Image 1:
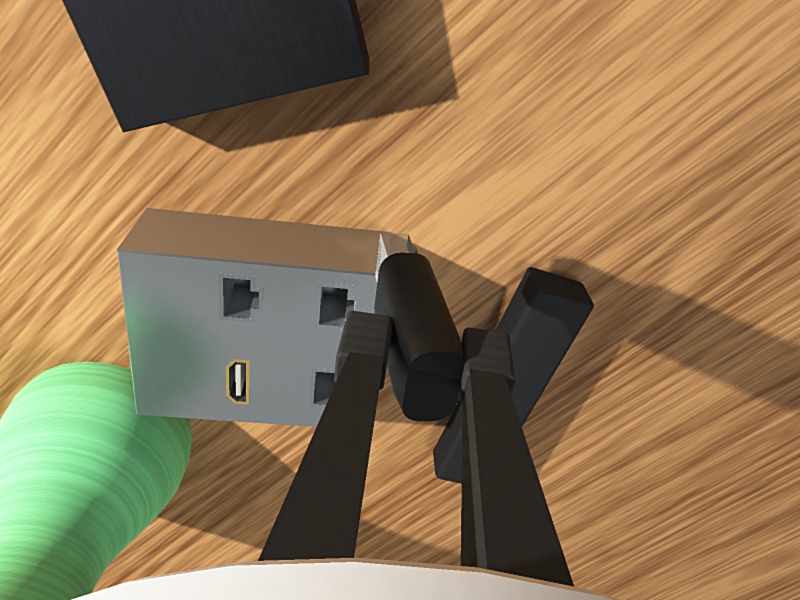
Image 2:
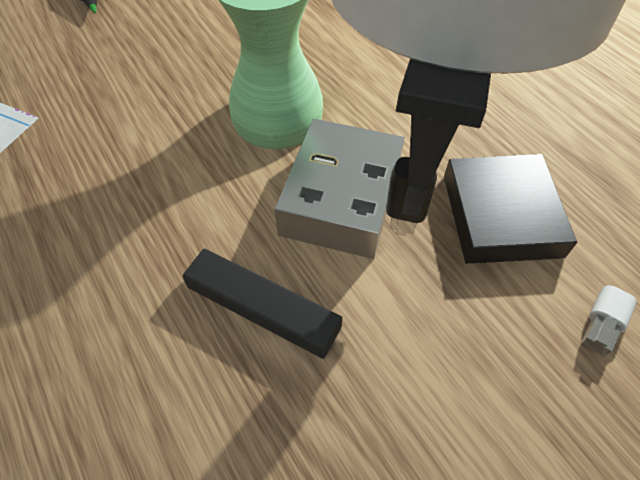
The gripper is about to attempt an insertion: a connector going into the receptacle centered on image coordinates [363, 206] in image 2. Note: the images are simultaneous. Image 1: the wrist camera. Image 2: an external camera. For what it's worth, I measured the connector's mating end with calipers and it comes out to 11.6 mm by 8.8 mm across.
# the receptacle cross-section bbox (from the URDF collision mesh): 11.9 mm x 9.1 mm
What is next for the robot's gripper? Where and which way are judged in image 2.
Swing the connector's back end 8° away from the camera, pivoting on its tip. Move the connector 20.7 mm left and 14.4 mm away from the camera. Then push it straight in.
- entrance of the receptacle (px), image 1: x=333, y=306
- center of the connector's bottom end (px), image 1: x=391, y=254
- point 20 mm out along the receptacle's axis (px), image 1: x=328, y=352
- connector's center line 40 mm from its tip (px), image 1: x=424, y=359
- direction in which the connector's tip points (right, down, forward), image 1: [-0.17, -0.55, 0.82]
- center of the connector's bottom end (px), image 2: x=403, y=225
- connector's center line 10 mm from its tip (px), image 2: x=405, y=215
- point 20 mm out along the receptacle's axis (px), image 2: x=366, y=181
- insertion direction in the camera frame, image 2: [0.01, 0.55, 0.84]
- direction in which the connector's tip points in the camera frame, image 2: [0.05, 0.44, 0.90]
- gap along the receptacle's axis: 8.9 mm
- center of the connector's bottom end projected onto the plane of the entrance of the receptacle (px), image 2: x=400, y=236
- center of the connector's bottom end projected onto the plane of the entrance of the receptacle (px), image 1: x=390, y=237
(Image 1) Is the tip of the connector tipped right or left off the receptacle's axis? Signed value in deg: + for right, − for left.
-8
